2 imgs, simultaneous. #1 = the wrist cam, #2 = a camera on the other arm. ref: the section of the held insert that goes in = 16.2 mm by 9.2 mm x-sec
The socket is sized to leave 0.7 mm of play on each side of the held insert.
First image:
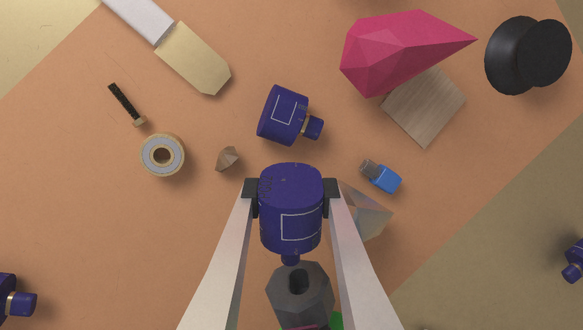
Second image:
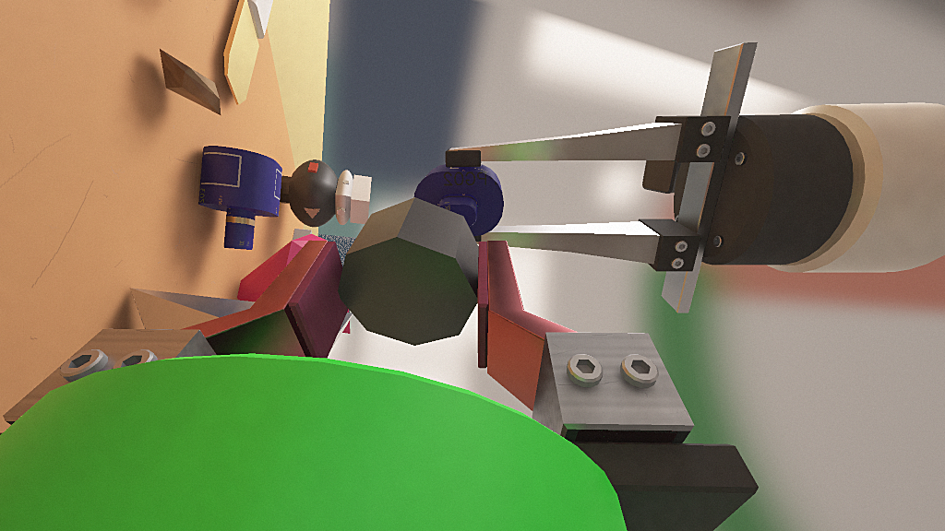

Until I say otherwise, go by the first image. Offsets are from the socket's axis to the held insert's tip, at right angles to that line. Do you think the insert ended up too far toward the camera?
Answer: Yes
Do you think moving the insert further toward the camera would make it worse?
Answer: Yes
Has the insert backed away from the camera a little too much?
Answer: No
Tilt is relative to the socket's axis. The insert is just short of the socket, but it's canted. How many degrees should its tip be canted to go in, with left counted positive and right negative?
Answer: -14°
